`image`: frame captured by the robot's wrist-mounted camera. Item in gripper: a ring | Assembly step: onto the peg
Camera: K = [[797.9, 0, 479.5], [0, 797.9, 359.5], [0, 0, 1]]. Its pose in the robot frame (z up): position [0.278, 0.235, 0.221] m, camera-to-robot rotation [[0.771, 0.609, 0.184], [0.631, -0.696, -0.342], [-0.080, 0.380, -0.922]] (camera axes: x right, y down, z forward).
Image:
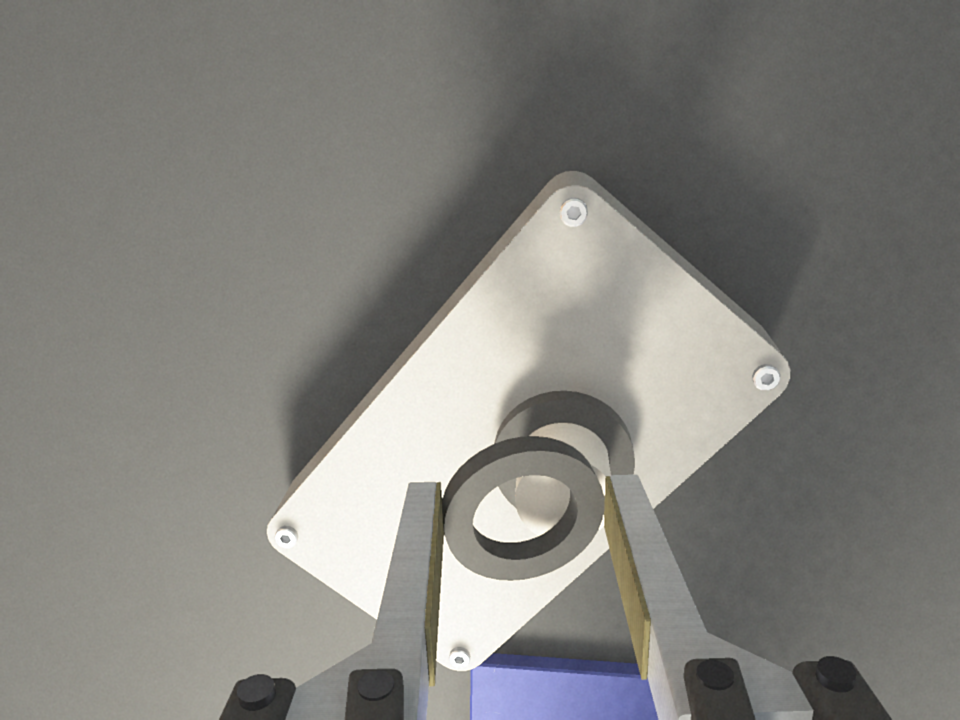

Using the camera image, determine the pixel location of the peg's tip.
(564, 500)

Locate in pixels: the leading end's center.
(519, 501)

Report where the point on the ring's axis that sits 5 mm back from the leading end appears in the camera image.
(525, 518)

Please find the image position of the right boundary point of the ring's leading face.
(596, 490)

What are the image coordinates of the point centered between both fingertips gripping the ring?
(523, 504)

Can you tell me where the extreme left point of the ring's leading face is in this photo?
(440, 513)

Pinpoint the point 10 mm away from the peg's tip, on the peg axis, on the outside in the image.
(565, 529)

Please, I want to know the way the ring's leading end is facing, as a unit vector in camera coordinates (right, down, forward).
[-0.19, -0.48, 0.86]

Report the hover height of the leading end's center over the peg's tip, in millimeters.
6 mm

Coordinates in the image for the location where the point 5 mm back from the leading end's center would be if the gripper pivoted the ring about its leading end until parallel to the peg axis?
(518, 516)

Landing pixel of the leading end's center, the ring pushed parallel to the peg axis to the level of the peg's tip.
(520, 485)

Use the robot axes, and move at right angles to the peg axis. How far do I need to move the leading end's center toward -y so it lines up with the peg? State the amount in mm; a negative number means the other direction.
-3

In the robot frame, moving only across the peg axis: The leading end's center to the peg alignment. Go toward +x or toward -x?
+x

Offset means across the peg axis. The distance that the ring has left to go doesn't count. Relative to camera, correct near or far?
Far

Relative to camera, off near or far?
Near

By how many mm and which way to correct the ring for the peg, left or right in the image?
9 mm right

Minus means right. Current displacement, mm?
9 mm

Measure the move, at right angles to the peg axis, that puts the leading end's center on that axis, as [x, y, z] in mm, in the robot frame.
[8.7, 3.1, 0.0]

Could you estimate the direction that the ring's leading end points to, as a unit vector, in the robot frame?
[-0.28, -0.08, -0.96]

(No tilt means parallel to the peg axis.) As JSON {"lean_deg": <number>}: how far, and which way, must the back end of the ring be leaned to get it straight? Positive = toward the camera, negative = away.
{"lean_deg": 7}

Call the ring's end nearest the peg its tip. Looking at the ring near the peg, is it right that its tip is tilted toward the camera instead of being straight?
Yes

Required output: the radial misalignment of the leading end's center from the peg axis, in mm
9 mm
